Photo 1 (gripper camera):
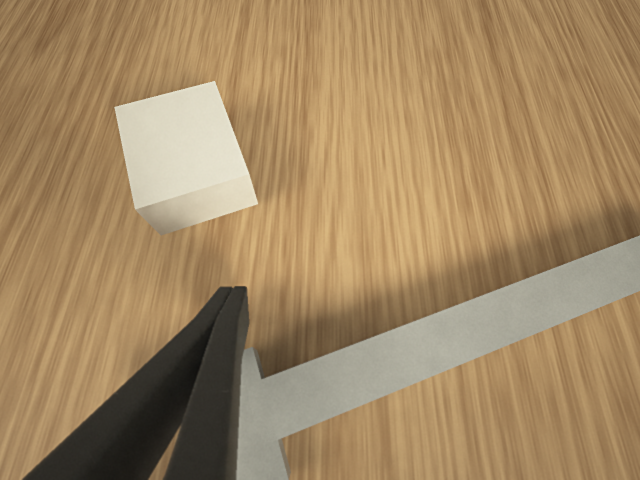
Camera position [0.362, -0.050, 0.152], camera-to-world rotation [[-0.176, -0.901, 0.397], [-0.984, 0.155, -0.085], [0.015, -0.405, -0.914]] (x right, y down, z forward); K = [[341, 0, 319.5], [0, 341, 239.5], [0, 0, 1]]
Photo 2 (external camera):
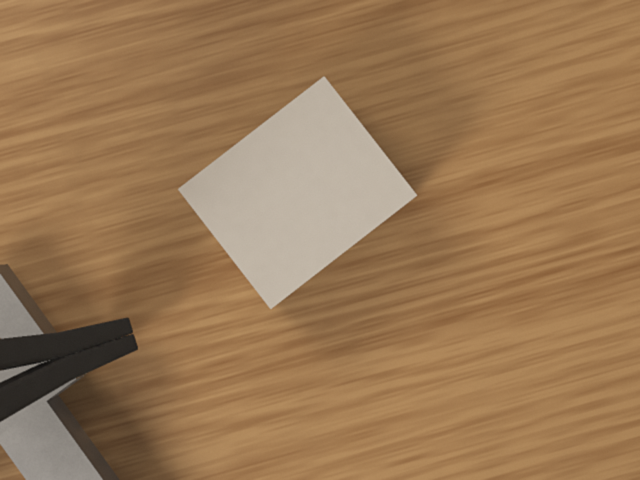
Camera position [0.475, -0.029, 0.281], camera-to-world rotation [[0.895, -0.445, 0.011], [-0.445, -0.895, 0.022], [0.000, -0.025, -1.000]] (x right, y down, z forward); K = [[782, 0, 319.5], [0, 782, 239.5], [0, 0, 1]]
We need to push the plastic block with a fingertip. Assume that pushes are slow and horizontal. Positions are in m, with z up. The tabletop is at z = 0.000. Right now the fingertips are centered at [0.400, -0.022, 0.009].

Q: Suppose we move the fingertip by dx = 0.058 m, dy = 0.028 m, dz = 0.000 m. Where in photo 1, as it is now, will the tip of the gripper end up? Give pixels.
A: [166, 198]

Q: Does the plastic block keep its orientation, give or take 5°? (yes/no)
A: no

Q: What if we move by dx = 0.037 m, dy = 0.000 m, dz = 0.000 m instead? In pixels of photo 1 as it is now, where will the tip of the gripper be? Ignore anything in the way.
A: [228, 227]

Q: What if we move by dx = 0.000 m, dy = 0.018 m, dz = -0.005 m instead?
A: [194, 315]
